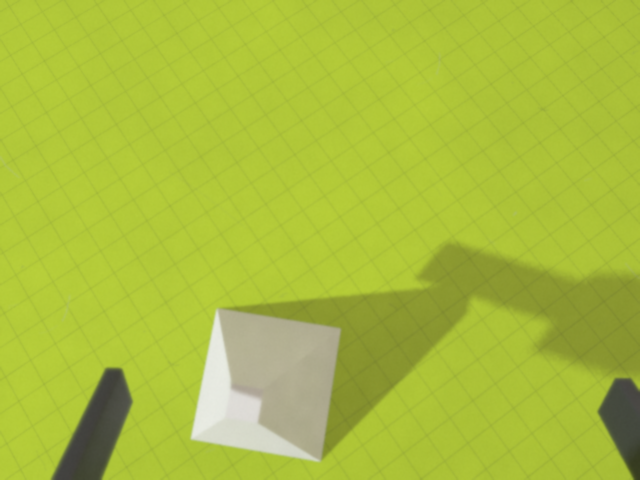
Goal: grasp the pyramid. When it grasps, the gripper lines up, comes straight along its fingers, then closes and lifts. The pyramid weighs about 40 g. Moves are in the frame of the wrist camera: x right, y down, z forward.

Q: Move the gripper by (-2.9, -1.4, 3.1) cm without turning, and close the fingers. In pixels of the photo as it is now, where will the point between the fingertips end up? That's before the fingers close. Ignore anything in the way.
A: (253, 308)

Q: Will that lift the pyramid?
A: No.

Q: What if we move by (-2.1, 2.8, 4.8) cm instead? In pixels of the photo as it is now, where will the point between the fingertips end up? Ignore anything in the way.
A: (286, 431)

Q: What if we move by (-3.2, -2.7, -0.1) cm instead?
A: (221, 271)
